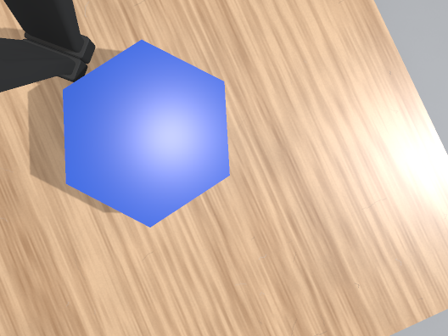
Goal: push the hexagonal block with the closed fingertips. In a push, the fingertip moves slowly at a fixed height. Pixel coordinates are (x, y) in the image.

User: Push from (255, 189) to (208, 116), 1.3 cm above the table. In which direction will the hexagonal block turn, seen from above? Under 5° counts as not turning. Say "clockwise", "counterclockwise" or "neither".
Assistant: counterclockwise
